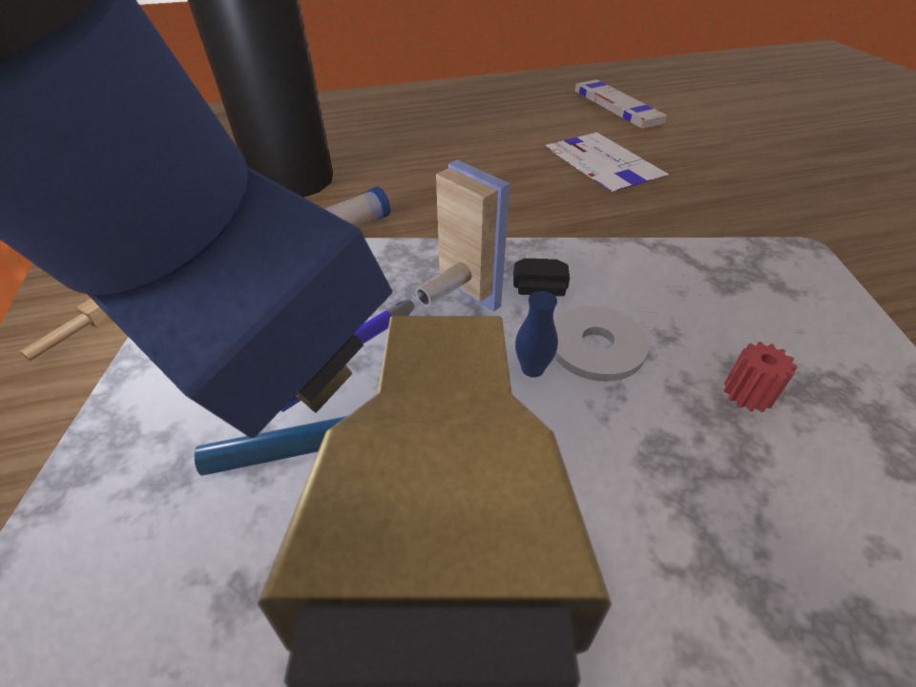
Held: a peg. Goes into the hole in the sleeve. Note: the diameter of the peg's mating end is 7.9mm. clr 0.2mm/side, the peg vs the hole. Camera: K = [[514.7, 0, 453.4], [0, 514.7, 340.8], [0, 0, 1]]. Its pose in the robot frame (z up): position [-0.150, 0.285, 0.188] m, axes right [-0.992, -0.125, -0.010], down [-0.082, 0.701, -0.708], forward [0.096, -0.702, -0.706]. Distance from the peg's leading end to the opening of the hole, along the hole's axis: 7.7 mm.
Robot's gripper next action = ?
It's lined up and straight, so slide it straight in.

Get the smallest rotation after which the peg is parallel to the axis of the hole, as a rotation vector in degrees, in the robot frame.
[0, 0, 0]

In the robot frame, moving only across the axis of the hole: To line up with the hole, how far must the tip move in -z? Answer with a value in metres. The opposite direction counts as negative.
0.000

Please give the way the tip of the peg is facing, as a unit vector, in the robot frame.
[-0.62, -0.79, 0.00]

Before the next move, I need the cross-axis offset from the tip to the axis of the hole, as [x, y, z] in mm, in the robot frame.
[0.0, 0.0, -0.1]
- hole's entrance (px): x=423, y=297
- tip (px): x=411, y=304
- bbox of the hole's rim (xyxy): [417, 289, 428, 304]
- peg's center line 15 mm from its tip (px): x=387, y=319
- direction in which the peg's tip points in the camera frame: [0.71, -0.50, 0.49]
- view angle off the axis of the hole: 61°
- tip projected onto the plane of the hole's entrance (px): x=423, y=296
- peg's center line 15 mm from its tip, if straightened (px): x=387, y=319
